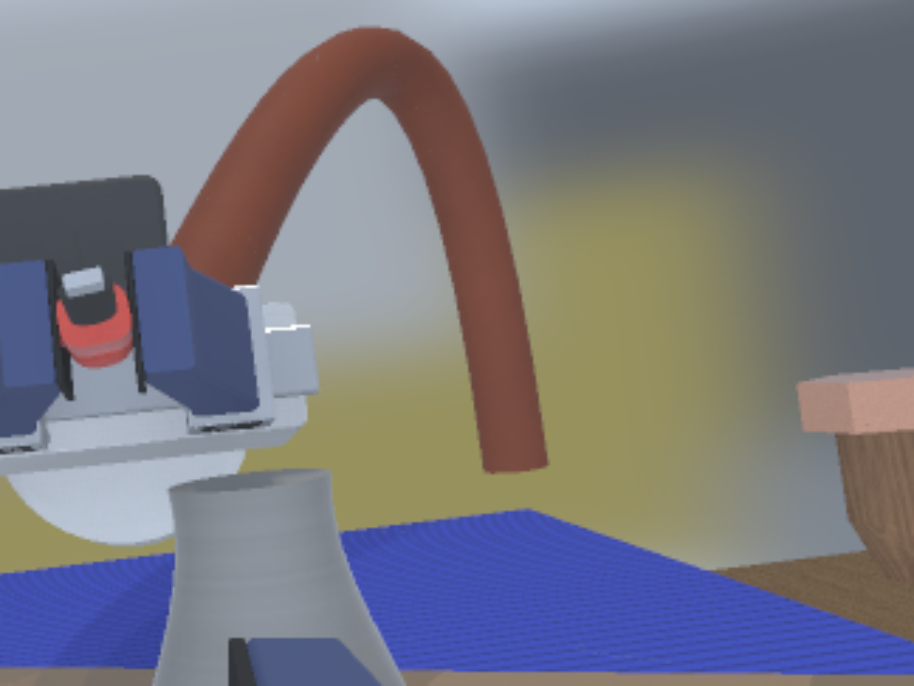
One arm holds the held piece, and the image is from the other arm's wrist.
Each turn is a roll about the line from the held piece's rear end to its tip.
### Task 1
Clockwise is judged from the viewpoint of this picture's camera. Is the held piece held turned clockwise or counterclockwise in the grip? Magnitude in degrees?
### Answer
counterclockwise, 6.8°
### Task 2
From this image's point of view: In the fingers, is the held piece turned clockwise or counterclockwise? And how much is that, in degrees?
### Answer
counterclockwise, 6.8°
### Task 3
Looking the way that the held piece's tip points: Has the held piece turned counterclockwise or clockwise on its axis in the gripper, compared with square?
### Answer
clockwise
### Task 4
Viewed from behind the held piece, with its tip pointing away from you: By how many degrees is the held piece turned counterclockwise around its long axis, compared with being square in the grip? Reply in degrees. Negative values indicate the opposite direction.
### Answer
-6.8
